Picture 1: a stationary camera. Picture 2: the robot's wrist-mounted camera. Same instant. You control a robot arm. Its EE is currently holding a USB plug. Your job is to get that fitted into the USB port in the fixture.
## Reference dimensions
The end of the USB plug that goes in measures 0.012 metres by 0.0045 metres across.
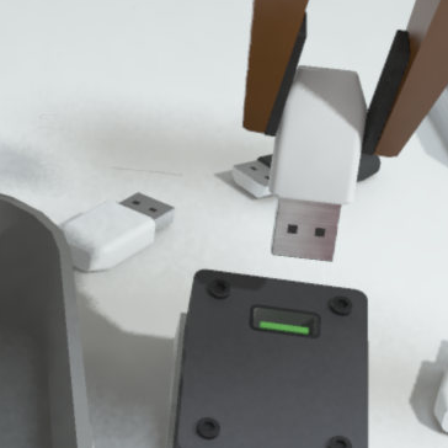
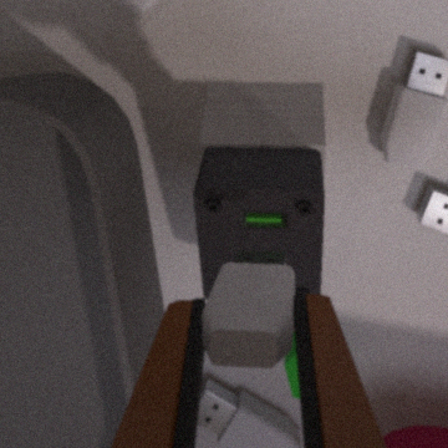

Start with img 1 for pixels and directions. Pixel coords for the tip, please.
(301, 255)

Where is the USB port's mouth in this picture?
(285, 321)

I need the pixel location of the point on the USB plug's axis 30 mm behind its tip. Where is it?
(323, 105)

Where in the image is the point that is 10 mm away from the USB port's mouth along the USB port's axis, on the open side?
(293, 289)

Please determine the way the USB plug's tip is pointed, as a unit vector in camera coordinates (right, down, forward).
[-0.09, 0.96, 0.27]

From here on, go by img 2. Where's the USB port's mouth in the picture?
(263, 220)

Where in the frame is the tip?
(261, 260)

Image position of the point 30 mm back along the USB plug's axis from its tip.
(247, 326)

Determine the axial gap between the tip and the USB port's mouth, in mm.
15.6 mm

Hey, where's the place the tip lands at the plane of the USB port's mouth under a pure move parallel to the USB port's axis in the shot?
(265, 208)

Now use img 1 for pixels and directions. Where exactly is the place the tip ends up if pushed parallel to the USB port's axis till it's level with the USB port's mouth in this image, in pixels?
(288, 305)

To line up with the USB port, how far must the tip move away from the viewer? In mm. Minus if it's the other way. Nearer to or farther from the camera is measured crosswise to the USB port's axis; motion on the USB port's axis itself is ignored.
-4.2

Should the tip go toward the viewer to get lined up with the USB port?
Yes

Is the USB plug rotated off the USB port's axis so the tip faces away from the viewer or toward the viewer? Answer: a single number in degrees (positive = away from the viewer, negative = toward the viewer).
-32

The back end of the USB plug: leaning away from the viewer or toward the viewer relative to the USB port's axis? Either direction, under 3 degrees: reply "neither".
Away

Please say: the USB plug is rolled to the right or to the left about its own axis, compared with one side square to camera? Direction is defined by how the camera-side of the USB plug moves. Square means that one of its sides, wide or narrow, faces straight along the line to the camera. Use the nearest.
Right
